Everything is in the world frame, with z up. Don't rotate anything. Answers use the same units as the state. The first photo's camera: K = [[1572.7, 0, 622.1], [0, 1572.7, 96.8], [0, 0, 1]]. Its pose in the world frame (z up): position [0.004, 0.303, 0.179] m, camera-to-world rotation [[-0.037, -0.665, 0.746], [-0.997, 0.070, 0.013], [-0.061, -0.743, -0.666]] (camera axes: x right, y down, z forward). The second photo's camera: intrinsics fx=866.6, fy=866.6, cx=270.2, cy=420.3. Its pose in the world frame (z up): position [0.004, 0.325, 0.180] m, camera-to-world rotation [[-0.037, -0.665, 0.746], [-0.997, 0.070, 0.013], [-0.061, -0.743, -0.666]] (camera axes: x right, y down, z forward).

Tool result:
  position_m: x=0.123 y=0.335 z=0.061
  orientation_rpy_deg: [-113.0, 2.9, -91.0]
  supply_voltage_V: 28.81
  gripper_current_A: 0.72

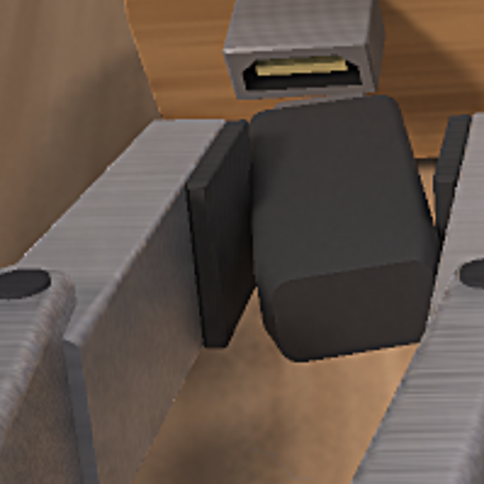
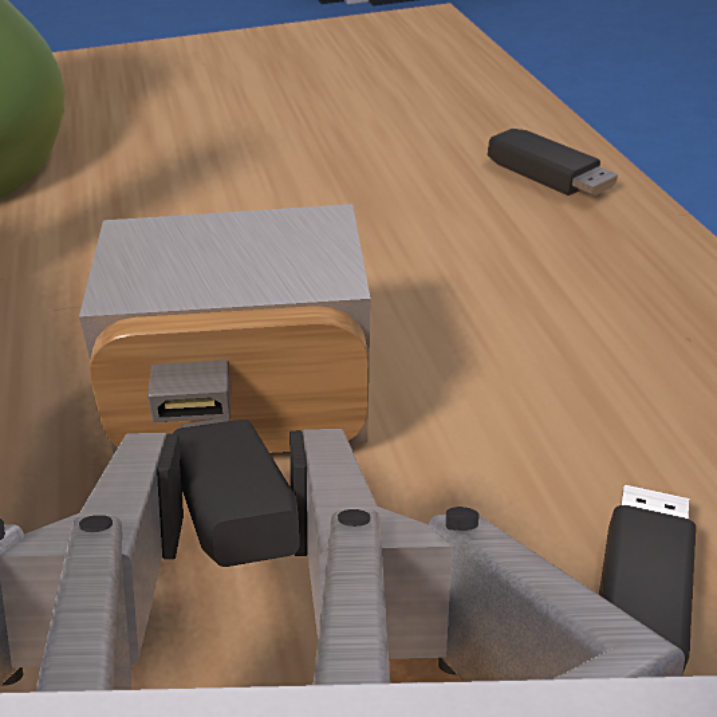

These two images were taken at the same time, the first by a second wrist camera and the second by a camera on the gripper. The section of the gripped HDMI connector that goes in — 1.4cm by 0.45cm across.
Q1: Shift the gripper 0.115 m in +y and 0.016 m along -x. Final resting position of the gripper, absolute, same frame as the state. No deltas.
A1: x=0.107 y=0.450 z=0.061
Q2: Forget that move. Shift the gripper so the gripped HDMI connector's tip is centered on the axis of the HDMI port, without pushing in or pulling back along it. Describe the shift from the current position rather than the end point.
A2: x=0.000 y=0.004 z=-0.001
